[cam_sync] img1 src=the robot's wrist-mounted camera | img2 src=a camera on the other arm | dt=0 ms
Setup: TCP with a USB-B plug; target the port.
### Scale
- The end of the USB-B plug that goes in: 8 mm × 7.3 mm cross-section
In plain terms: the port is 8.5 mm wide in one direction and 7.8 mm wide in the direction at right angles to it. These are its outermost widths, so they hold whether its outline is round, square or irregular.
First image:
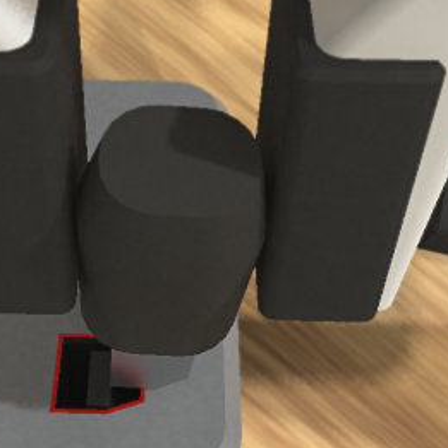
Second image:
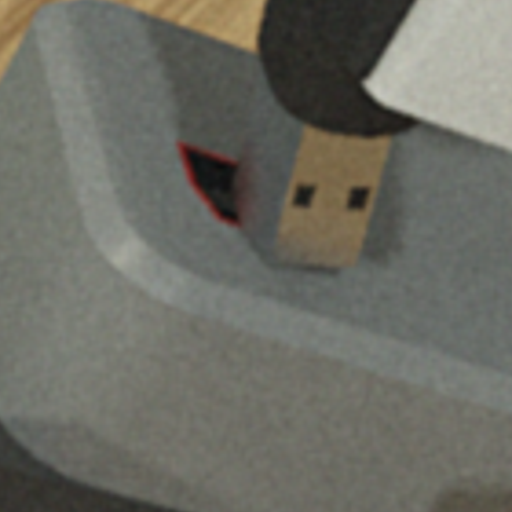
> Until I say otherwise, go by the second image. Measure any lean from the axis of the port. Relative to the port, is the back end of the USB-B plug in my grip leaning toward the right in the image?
No
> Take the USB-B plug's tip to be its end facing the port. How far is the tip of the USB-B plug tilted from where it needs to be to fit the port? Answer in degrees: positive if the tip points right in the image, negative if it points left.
+14°
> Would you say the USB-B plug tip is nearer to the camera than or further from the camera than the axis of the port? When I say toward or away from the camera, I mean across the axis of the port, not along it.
Nearer
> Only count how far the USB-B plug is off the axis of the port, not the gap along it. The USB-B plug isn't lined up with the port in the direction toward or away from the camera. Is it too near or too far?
Too near
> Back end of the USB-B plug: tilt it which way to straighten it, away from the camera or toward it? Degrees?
Away from the camera, 12°
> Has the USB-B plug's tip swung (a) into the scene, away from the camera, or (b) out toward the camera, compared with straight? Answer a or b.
a
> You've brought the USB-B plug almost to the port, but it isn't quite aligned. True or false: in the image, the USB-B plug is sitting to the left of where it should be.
False
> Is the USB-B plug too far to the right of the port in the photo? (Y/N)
Y
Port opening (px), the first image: (100, 373)
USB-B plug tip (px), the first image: (150, 348)
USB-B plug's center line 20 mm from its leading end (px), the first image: (164, 259)
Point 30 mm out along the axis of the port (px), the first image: (84, 122)
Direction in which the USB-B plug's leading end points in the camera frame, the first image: [-0.06, 0.37, 0.93]
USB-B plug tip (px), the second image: (300, 232)
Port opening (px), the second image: (249, 197)
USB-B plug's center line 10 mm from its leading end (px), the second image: (333, 106)
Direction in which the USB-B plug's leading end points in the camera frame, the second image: [-0.18, 0.83, 0.53]
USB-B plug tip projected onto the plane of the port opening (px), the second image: (290, 248)
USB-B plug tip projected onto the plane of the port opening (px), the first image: (150, 357)
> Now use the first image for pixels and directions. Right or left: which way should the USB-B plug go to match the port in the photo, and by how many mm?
Left, 5 mm
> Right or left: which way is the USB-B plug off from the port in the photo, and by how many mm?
Right, 5 mm
